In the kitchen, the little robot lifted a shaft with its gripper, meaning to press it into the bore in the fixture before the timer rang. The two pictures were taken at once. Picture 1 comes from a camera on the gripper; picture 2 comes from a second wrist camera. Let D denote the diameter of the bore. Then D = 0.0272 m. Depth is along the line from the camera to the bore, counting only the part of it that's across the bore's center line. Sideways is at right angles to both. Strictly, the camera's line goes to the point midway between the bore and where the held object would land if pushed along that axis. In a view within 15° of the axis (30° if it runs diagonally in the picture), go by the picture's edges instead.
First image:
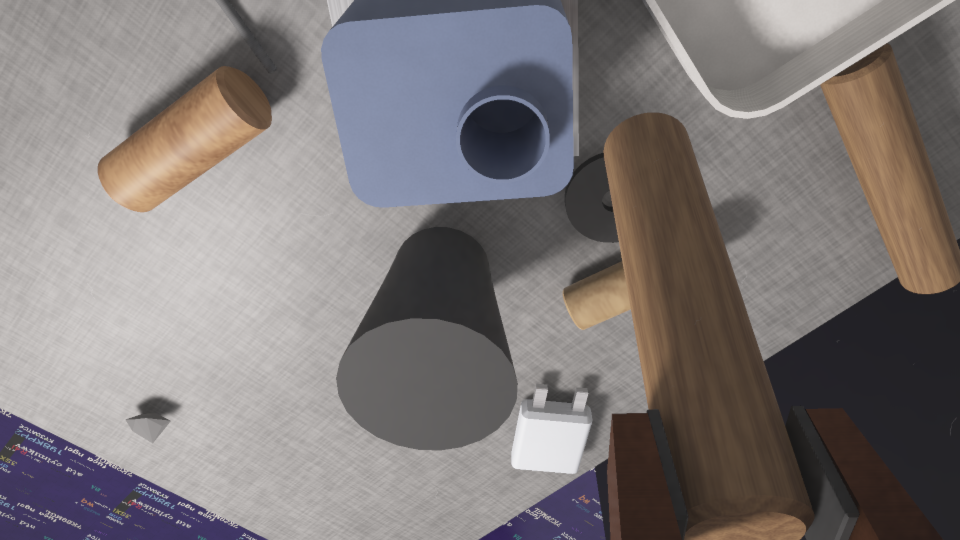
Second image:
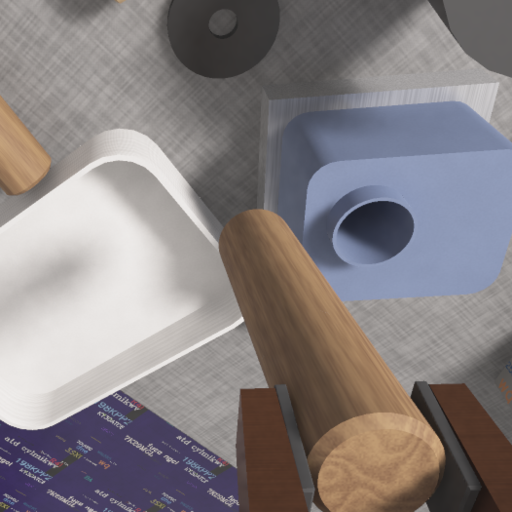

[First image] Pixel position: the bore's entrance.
[502, 141]
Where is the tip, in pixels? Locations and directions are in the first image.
[644, 144]
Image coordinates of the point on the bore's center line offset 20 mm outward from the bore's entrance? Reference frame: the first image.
[503, 168]
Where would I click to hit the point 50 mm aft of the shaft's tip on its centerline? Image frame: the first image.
[674, 260]
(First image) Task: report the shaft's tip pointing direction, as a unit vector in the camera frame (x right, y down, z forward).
[0.02, -0.73, 0.68]
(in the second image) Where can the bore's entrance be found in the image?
[374, 233]
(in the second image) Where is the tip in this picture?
[253, 241]
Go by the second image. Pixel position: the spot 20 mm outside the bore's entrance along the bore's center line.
[393, 266]
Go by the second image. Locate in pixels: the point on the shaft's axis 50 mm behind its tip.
[286, 304]
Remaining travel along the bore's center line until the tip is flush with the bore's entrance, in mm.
4.4 mm
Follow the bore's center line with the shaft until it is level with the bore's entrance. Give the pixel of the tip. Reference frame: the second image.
[251, 234]
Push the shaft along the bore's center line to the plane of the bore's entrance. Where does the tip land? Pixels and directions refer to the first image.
[642, 138]
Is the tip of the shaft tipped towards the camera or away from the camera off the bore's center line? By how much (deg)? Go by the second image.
away, 11°
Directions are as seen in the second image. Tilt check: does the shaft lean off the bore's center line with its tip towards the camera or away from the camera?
away
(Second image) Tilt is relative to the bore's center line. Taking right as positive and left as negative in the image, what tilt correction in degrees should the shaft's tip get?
6°
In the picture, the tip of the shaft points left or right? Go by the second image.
left
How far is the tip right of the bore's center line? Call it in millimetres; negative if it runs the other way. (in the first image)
+42.3
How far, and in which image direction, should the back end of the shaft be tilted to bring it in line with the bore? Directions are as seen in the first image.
4° to the right
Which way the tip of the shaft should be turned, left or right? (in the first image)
It should be turned to the left.
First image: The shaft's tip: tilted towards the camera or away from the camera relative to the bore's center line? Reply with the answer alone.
towards
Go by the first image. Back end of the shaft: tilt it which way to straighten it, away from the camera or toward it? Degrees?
Toward the camera, 12°
